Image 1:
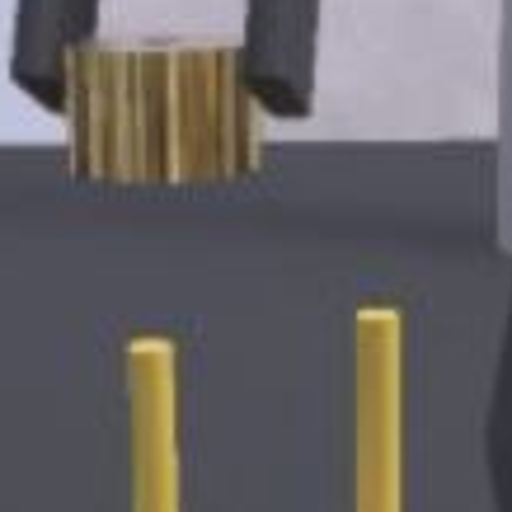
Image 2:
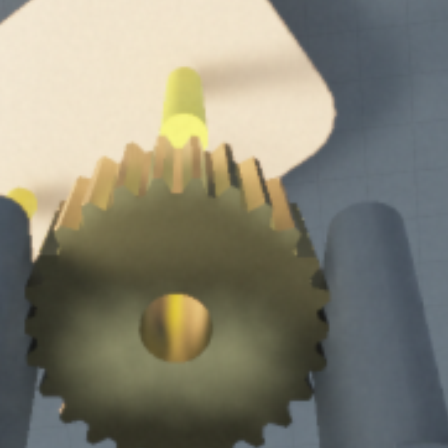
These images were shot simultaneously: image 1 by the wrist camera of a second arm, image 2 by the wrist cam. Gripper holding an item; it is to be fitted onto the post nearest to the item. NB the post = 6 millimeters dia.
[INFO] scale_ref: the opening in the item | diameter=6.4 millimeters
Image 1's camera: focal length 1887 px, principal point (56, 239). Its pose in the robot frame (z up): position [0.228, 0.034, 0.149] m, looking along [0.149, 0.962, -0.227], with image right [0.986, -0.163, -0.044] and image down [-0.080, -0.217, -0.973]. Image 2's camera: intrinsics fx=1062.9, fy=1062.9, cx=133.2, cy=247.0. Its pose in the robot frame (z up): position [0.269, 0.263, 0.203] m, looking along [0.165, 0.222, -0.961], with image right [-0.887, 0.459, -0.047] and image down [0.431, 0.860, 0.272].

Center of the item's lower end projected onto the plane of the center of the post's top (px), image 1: (169, 329)
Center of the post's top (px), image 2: (183, 138)
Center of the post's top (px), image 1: (150, 346)
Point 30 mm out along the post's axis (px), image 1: (142, 135)
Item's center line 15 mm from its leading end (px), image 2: (176, 318)
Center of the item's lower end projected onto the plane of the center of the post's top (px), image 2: (178, 209)
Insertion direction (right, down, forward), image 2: [0.05, -0.27, 0.96]

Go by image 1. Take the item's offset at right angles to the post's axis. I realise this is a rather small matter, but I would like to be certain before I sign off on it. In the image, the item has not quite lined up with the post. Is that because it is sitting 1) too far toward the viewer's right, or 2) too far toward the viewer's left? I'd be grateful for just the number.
1
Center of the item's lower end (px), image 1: (164, 166)
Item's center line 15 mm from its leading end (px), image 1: (161, 60)

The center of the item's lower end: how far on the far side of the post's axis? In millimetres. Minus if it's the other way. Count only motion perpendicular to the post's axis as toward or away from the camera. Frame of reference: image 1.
8.4

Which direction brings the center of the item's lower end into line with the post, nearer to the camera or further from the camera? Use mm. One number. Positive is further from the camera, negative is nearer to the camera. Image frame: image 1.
-8.4
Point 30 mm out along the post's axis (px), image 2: (183, 193)
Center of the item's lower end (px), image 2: (177, 264)

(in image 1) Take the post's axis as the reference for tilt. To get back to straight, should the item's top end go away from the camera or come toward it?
Toward

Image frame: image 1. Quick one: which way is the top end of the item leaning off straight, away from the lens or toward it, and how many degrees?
Away from the lens, 2°
